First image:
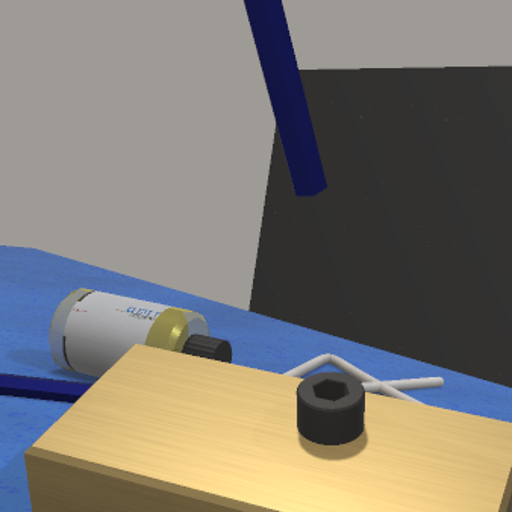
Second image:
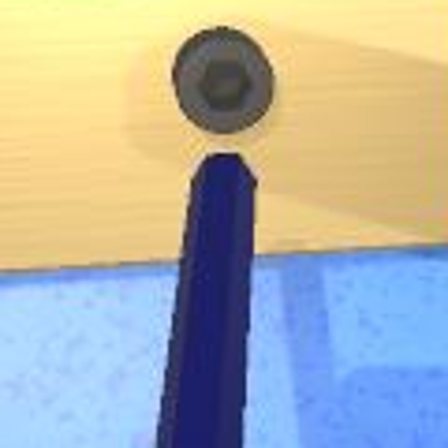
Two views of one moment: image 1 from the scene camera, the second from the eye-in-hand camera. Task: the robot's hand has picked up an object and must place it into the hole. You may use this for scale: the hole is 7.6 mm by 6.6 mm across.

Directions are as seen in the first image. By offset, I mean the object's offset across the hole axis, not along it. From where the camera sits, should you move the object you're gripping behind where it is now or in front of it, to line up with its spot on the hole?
In front
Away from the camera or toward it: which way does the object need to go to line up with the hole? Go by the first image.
toward
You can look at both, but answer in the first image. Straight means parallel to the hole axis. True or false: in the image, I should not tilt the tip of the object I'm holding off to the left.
False
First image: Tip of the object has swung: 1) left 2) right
2
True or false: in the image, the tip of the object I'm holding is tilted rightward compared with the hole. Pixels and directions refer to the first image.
True
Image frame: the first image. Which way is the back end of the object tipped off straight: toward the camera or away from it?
The back end is tipped toward the camera.
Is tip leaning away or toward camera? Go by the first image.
away
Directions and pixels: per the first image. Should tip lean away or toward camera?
toward
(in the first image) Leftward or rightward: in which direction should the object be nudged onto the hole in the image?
Rightward
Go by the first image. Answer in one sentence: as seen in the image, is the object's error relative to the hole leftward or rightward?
Its error is leftward.
